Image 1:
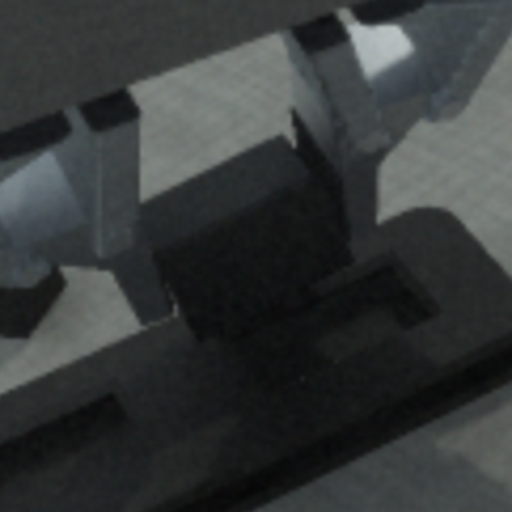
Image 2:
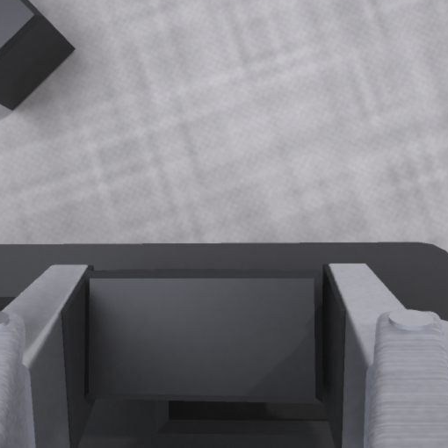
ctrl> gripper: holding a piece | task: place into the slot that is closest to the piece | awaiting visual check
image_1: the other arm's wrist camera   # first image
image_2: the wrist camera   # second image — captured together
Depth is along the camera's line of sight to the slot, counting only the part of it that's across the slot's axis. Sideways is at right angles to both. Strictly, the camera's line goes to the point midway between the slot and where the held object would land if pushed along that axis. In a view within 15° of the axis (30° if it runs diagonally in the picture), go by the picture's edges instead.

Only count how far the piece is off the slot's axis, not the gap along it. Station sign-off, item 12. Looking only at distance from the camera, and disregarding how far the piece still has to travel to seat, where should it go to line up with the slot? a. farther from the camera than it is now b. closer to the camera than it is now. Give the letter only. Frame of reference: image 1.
b
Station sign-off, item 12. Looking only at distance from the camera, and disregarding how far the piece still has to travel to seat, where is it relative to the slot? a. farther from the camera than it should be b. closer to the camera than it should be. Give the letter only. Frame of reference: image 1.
a
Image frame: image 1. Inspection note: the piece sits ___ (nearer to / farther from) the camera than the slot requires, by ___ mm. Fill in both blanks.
Farther from, 6.7 mm
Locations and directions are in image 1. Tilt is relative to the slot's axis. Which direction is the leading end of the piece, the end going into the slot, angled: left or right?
right
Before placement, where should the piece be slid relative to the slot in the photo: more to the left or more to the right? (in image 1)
It should be slid more to the right.
